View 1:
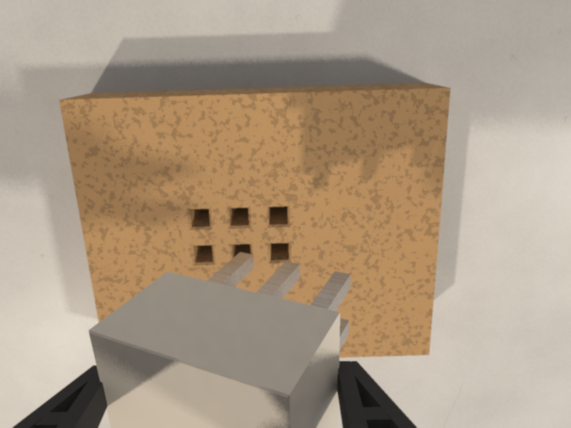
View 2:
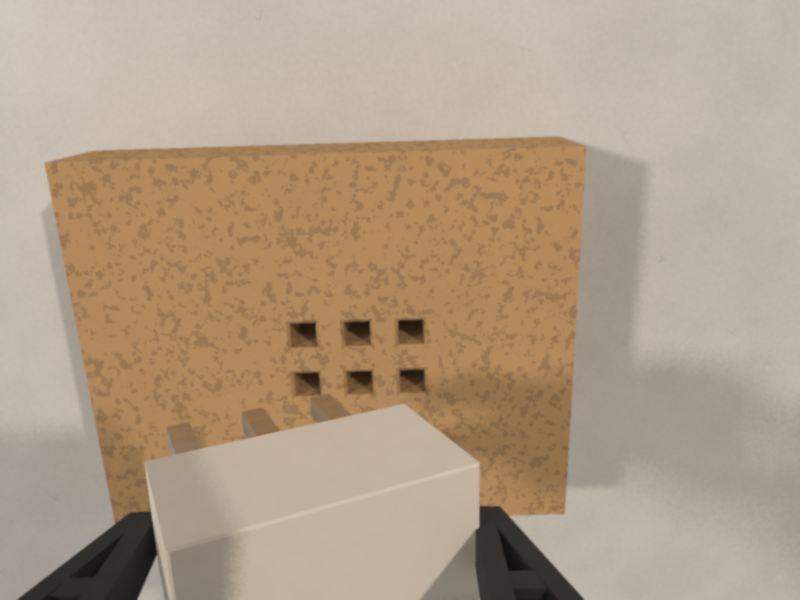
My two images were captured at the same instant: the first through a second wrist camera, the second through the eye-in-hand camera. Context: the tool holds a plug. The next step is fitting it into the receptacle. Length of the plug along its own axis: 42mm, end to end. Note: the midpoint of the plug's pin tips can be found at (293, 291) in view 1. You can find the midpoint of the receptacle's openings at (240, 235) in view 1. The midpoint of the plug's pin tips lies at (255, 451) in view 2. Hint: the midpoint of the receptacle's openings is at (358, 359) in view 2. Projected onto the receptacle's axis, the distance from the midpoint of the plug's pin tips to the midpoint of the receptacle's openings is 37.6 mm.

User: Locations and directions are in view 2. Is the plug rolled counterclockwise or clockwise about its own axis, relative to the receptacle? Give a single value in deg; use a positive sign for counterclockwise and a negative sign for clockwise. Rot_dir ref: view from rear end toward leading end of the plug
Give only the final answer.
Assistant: -1
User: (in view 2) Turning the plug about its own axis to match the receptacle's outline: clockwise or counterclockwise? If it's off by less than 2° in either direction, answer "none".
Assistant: none
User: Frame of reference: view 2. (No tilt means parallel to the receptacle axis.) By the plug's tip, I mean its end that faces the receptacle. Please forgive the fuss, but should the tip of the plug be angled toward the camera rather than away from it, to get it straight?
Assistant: Yes
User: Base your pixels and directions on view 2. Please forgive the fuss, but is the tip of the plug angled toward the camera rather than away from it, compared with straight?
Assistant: No
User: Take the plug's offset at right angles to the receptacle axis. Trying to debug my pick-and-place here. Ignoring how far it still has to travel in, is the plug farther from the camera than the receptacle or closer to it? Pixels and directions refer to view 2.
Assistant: Farther
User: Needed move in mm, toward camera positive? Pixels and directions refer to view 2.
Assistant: 5 mm
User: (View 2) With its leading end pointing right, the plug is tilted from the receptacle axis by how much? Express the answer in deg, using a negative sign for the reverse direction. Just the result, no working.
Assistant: -23
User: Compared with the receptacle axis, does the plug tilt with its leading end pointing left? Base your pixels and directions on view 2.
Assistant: Yes
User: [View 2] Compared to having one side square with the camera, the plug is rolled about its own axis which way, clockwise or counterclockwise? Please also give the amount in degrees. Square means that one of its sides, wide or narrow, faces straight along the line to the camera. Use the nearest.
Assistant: 23° clockwise
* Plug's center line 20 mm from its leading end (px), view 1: (252, 342)
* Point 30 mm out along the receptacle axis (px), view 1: (230, 279)
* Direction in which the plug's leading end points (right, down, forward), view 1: [0.42, -0.37, 0.83]
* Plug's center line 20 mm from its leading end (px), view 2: (289, 507)
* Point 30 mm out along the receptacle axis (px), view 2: (349, 426)
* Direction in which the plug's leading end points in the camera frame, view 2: [-0.44, -0.21, 0.88]
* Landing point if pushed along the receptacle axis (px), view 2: (289, 362)
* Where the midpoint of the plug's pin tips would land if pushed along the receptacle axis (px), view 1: (290, 233)
